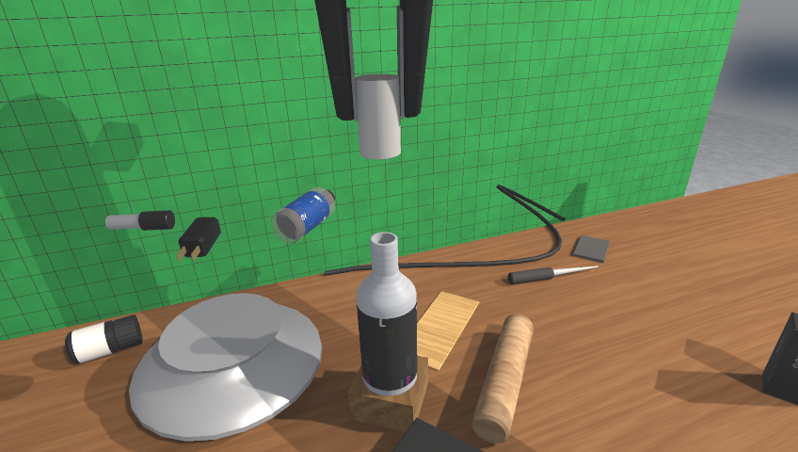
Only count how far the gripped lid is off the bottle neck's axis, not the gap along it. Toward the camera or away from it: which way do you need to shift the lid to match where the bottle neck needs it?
Away
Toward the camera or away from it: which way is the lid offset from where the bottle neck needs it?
Toward
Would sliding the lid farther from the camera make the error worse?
No
